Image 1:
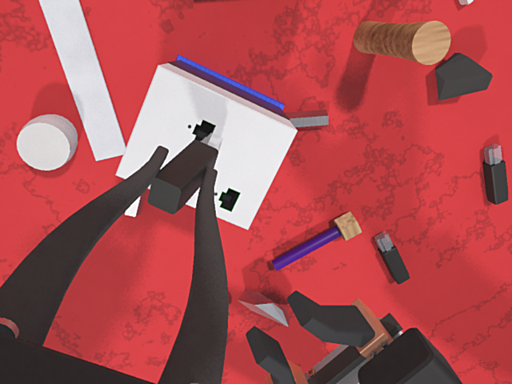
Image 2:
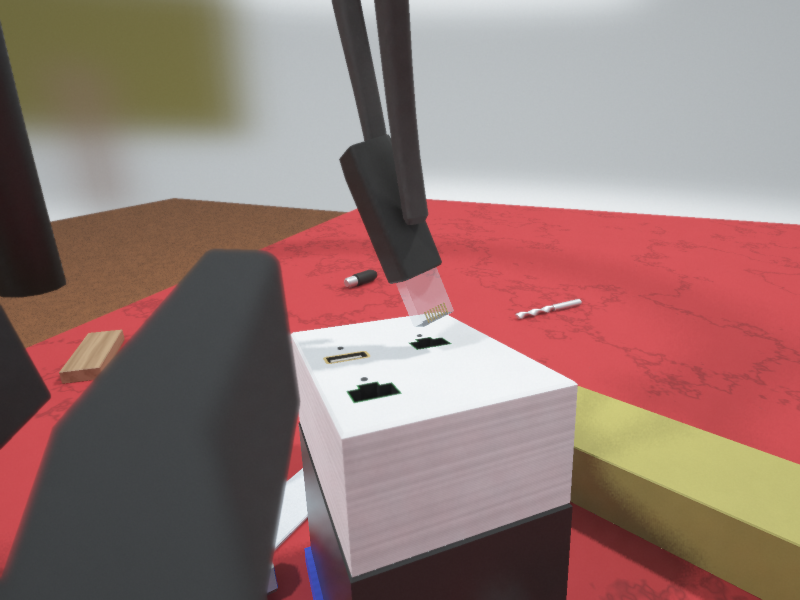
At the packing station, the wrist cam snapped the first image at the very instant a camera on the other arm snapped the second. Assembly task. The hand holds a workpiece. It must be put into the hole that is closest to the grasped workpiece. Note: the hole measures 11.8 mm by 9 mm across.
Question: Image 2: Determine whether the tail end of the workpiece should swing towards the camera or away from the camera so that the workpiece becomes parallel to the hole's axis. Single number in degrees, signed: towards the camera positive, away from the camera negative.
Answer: +5
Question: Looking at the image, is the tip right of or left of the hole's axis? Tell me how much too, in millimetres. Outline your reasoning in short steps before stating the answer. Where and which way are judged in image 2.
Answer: Tip at (433, 319), hole at (429, 343)
Gap along the axis ≈ 10.1 mm
Pushed straight in, it lands at (434, 350)
Its miss has a component of 4.5 px right
Scale that way ≈ 3.13 px/mm
Offset = 4.5 / 3.13 = 1.4 mm
=> Right, 1.4 mm
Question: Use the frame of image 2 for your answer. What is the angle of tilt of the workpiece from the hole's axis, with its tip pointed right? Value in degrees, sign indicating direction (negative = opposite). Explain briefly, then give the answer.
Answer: Tip at (433, 319)
50 mm back along its center line: (370, 164)
If it were straight, that would be at (430, 148)
The difference has a component of 61.5 px left
At about 3.47 px/mm, that's 61.5 / 3.47 = 17.7 mm
Its tail end leans asin(17.7 / 50) = 21° that way, so its tip points right
=> +21
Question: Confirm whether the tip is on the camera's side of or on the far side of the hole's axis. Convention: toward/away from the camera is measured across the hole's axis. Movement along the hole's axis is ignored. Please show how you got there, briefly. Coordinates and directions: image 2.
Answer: Tip at (433, 319), hole at (429, 343)
Gap along the axis ≈ 10.1 mm
Pushed straight in, it lands at (434, 350)
Its miss has a component of 7.1 px towards the camera
Scale that way ≈ 1.07 px/mm
Offset = 7.1 / 1.07 = 6.6 mm
=> Camera's side
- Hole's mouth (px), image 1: (204, 133)
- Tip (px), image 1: (214, 145)
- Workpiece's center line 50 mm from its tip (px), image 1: (169, 190)
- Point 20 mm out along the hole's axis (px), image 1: (202, 141)
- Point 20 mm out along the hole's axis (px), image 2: (428, 283)
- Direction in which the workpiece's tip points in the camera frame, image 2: [0.38, 0.92, 0.12]
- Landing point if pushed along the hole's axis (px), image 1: (215, 141)
